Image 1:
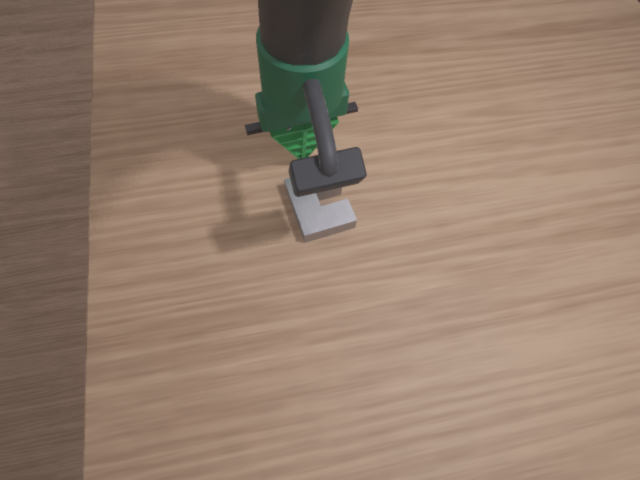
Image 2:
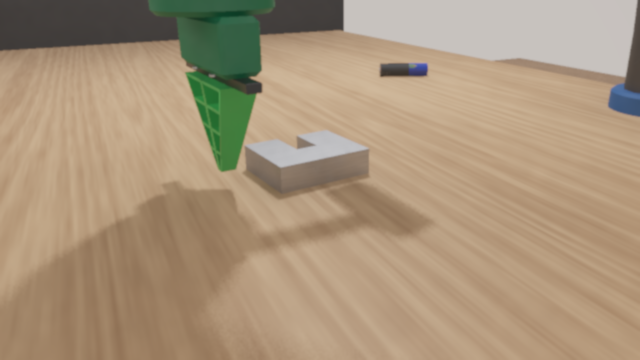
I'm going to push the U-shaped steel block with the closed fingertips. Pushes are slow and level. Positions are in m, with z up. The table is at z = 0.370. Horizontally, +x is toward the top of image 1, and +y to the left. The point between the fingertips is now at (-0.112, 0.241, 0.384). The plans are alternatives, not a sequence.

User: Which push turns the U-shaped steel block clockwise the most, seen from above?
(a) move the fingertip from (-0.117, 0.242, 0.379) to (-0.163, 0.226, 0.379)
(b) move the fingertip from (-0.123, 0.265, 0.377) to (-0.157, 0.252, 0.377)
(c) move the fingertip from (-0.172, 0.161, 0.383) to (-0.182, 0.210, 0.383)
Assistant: (c)

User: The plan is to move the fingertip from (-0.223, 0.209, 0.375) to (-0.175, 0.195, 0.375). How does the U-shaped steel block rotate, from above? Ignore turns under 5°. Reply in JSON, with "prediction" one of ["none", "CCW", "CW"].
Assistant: {"prediction": "CCW"}

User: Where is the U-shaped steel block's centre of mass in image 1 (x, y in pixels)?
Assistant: (317, 204)

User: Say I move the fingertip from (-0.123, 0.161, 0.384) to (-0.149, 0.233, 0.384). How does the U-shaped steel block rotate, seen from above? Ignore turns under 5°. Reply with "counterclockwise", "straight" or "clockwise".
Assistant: counterclockwise

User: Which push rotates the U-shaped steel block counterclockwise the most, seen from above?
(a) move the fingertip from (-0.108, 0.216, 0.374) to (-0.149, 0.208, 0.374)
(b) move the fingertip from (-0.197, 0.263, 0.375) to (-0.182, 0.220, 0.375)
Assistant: (b)

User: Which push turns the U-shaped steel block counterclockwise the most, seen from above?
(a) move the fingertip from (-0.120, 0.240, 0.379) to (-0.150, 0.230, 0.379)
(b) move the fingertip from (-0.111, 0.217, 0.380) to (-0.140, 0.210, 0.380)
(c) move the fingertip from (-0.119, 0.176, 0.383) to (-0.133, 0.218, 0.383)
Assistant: (c)

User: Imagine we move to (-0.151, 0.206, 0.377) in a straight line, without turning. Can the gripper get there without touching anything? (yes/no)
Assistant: no

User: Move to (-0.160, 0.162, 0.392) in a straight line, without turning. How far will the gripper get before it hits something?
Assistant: About 0.027 m

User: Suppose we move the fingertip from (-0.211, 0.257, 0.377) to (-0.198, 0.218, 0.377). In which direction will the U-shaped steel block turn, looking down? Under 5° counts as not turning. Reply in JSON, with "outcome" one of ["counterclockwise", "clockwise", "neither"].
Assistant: {"outcome": "counterclockwise"}
